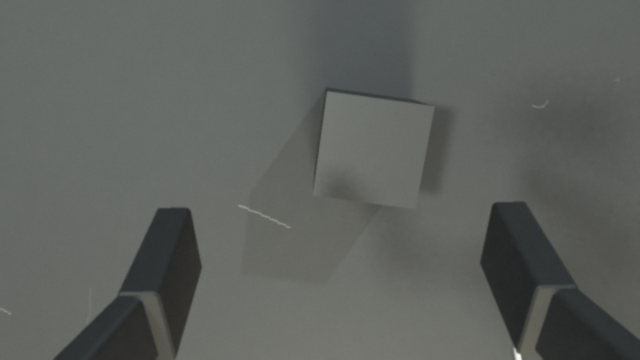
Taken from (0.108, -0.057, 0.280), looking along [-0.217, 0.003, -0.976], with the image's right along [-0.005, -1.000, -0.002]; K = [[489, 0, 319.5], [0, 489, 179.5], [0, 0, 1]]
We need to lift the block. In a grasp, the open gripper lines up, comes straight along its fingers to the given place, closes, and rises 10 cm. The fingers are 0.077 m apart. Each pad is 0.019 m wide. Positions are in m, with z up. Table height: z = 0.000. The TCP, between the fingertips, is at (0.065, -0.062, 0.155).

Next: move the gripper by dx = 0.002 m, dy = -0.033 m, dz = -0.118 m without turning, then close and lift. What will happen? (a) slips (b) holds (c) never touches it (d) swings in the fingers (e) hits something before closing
e

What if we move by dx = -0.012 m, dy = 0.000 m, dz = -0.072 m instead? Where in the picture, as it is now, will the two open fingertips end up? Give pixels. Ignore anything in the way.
(241, 208) and (426, 205)

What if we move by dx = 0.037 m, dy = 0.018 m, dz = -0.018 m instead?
(139, 94) and (409, 89)

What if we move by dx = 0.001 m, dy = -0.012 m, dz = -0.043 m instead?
(261, 196) and (479, 192)
